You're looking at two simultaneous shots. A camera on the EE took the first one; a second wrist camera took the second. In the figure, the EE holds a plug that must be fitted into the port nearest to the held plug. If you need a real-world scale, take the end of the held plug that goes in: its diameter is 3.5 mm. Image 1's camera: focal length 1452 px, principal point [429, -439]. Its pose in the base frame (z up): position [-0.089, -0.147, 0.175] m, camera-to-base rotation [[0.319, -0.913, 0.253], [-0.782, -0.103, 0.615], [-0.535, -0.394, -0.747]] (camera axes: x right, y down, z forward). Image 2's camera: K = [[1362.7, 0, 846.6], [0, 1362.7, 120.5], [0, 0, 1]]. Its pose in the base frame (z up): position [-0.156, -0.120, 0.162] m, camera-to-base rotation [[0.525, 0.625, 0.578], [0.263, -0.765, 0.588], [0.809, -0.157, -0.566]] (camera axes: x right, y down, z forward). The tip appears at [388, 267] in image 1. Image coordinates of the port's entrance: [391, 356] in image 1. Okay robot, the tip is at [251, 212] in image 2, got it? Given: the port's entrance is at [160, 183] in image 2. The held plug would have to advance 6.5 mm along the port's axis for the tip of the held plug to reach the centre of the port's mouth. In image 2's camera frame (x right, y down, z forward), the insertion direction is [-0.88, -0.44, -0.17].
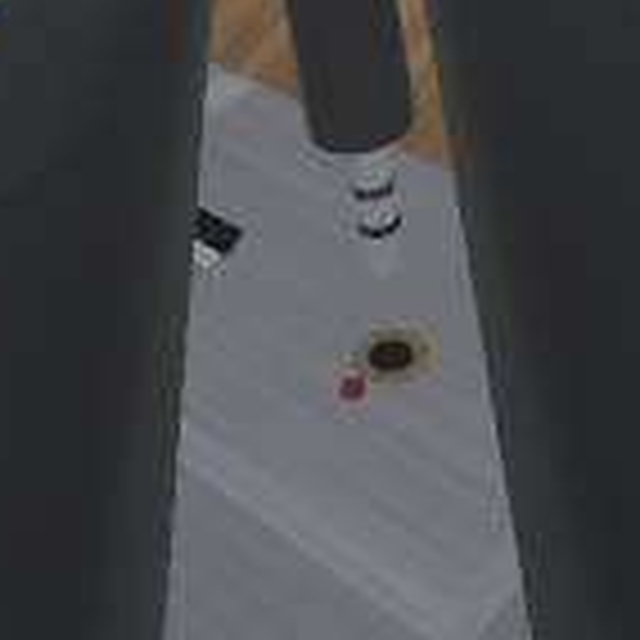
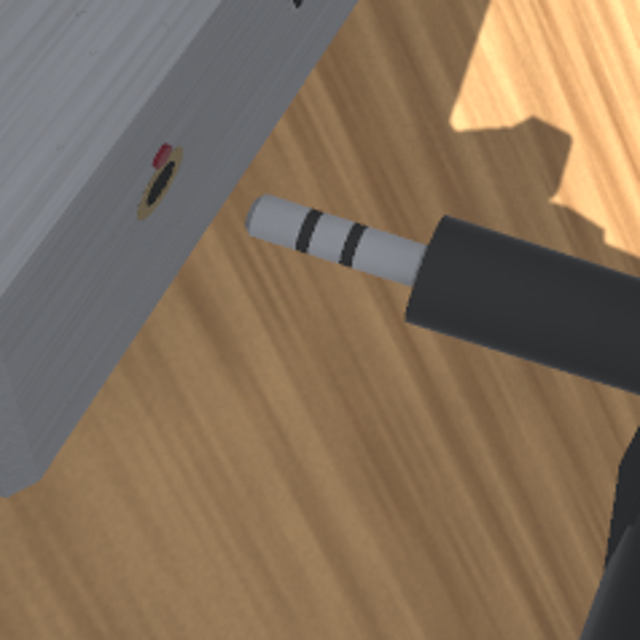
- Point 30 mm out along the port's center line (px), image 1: [379, 26]
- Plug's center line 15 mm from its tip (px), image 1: [360, 109]
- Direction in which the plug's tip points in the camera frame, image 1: [0.15, 0.97, 0.21]
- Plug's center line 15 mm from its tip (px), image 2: [437, 271]
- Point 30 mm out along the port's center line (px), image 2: [523, 343]
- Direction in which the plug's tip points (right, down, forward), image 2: [-0.93, -0.33, -0.15]
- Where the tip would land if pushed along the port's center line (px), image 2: [172, 177]
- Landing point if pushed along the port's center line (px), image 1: [390, 335]
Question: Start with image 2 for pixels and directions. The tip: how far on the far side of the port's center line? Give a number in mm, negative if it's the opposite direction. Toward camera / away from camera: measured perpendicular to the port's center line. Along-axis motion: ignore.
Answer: 2.3
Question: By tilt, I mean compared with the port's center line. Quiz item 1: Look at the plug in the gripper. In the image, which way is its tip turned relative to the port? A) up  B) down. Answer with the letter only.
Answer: B
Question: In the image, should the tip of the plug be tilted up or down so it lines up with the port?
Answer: up
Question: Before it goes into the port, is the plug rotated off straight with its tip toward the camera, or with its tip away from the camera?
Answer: It's rotated with its tip away from the camera.
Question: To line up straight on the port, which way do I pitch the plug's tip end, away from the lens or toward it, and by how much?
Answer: Toward the lens, 3°
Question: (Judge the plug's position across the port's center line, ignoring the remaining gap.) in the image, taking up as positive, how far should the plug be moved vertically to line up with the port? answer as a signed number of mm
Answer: -0.8 mm
